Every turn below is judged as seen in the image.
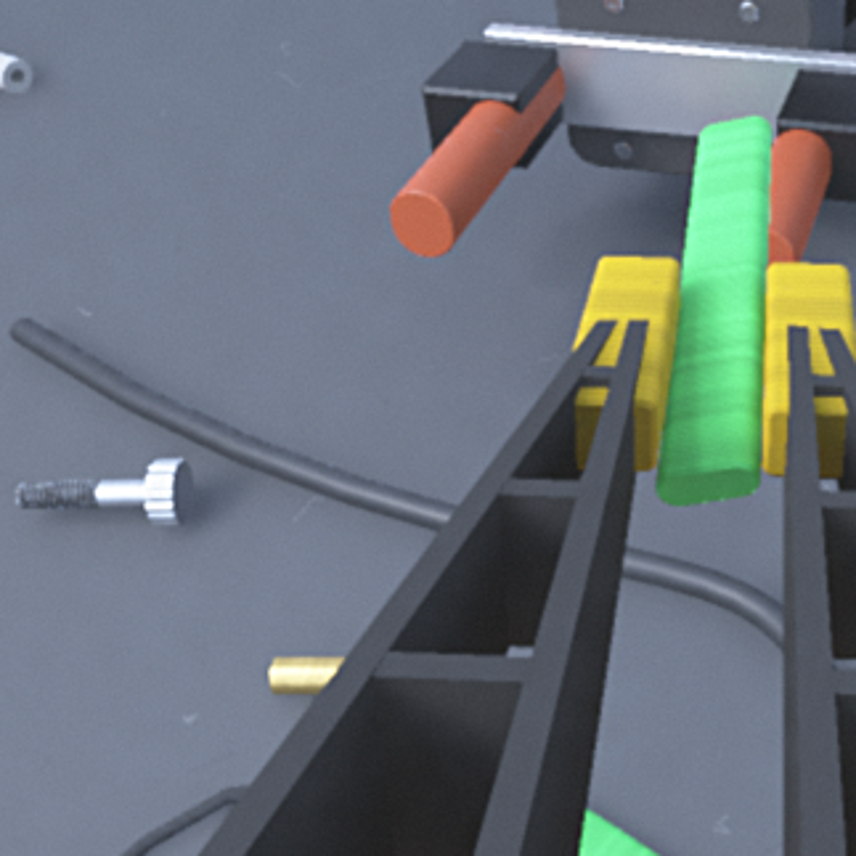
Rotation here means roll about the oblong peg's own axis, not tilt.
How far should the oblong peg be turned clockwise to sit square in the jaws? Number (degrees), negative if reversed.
15
